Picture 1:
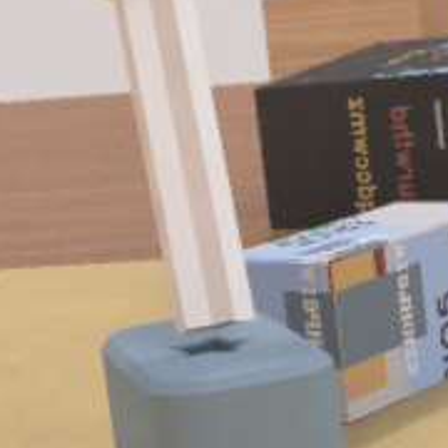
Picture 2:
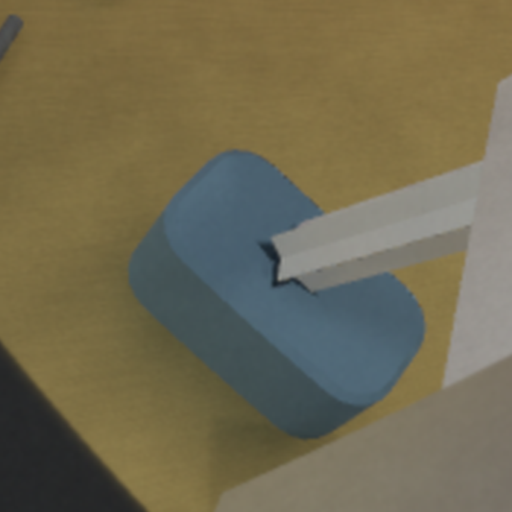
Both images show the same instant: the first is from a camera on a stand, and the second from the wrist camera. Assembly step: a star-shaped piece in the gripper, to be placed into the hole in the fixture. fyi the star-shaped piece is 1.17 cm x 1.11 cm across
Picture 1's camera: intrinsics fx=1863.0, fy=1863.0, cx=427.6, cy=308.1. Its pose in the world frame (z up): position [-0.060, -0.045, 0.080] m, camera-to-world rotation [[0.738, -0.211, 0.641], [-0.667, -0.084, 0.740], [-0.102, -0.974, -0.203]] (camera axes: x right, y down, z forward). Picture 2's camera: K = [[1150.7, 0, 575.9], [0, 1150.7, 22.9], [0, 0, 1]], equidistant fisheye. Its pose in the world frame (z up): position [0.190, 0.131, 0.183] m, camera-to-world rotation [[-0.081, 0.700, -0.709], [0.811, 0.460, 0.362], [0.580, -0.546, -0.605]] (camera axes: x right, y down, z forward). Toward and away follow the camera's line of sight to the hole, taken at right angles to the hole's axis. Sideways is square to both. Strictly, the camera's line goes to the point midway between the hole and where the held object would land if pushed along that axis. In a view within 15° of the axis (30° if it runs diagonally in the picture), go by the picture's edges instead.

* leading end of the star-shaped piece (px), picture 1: [215, 326]
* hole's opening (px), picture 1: [210, 346]
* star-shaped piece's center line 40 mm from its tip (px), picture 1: [163, 62]
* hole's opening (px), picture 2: [294, 261]
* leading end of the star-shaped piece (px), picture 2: [297, 257]
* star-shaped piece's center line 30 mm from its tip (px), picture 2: [420, 219]
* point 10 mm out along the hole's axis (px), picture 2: [319, 237]
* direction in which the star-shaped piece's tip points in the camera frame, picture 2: [-0.76, 0.32, 0.56]
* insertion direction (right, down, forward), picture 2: [-0.58, 0.55, 0.60]
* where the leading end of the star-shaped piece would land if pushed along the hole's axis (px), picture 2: [290, 264]
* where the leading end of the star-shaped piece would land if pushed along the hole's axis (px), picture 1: [217, 345]
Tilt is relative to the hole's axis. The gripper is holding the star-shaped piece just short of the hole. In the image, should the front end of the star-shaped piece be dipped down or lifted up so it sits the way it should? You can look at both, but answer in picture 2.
down
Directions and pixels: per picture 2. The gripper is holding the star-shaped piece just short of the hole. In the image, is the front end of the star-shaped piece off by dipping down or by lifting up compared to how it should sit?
up
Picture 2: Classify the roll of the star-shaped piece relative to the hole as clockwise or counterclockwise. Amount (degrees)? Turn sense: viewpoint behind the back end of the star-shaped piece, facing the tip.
clockwise, 1°
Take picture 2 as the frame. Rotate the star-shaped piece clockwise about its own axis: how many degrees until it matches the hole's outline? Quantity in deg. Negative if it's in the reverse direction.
-1
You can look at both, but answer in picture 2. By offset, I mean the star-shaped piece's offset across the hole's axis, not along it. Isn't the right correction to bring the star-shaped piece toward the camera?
No
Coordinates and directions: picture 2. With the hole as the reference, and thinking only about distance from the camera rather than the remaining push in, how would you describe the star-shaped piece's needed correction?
Further from the camera
